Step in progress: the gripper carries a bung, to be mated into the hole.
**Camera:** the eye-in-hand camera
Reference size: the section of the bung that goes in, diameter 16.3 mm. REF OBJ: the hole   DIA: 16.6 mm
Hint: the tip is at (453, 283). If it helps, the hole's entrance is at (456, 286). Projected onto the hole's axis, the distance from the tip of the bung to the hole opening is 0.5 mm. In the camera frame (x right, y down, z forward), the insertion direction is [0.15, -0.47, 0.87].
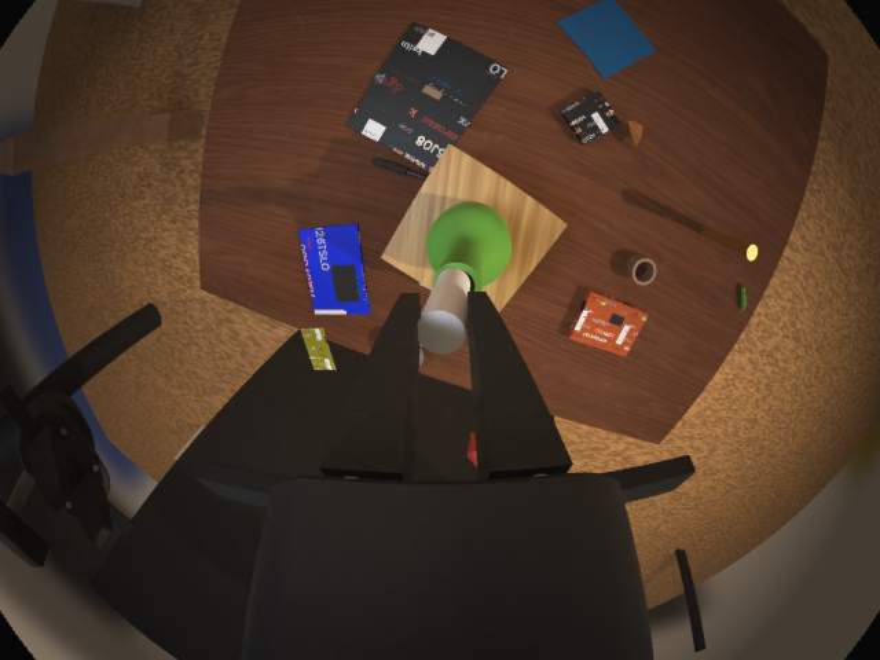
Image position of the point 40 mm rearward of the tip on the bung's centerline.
(441, 328)
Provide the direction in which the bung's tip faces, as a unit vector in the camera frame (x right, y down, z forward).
[0.14, -0.51, 0.85]
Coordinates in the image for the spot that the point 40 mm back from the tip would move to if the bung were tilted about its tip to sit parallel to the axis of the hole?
(440, 323)
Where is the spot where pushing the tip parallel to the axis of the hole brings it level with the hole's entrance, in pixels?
(453, 283)
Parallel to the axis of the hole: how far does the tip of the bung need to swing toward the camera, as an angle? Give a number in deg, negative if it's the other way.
-2
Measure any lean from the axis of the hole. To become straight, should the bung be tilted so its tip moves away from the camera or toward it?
It should be tilted so its tip moves away from the camera.
